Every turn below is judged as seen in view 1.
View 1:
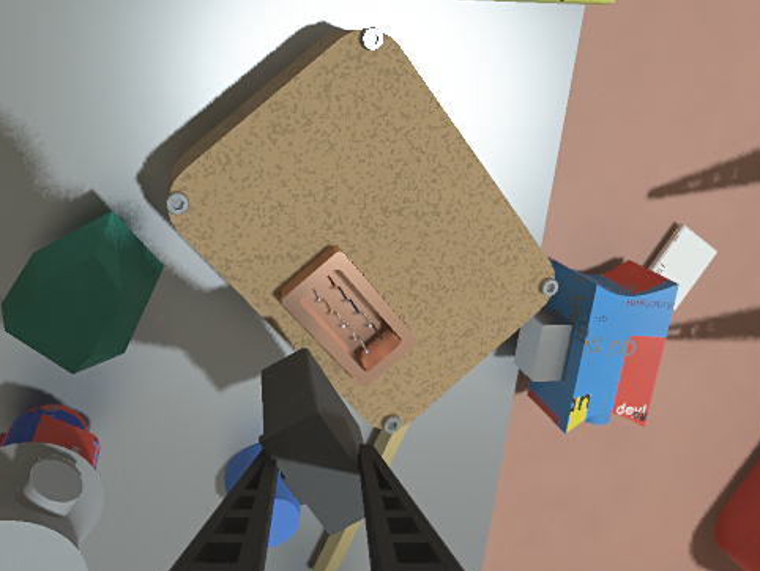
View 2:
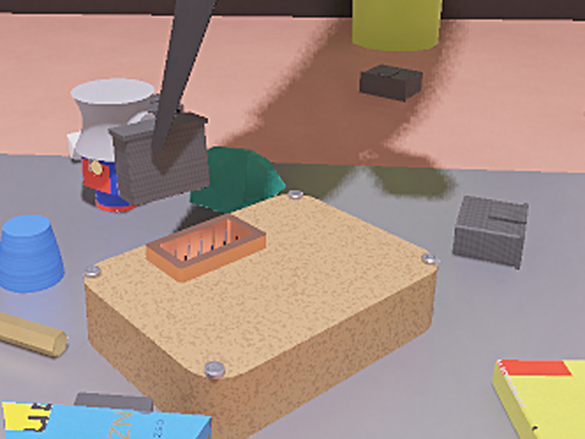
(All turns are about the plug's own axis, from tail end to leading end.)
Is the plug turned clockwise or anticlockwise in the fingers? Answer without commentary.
Anticlockwise
